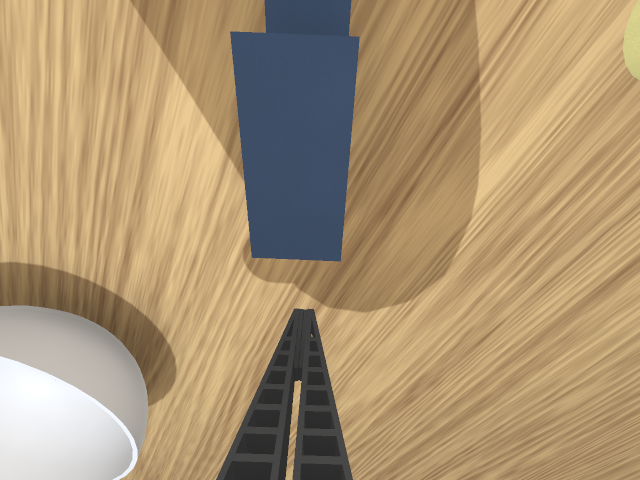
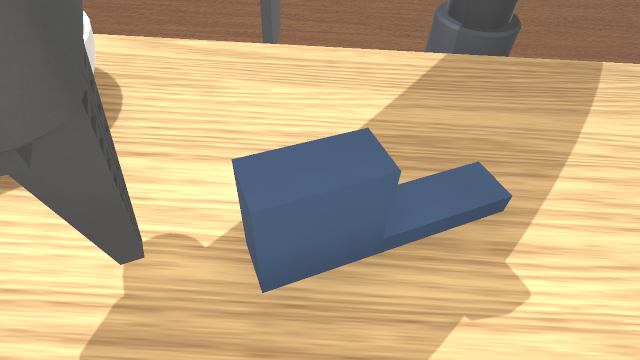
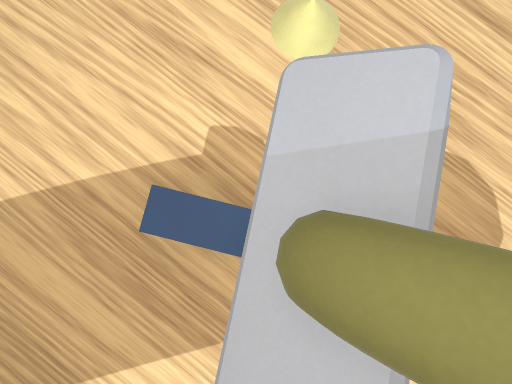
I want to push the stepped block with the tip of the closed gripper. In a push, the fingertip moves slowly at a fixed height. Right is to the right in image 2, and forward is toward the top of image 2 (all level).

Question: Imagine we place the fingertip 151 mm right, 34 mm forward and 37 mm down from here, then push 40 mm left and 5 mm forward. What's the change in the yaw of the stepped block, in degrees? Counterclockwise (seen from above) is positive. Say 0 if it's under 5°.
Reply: 6
